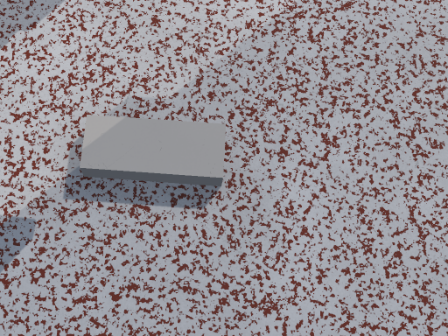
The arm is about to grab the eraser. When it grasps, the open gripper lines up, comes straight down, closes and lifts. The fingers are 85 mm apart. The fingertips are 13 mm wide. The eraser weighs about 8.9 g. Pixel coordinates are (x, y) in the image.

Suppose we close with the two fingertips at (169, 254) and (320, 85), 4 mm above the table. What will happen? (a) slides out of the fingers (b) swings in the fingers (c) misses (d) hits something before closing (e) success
a
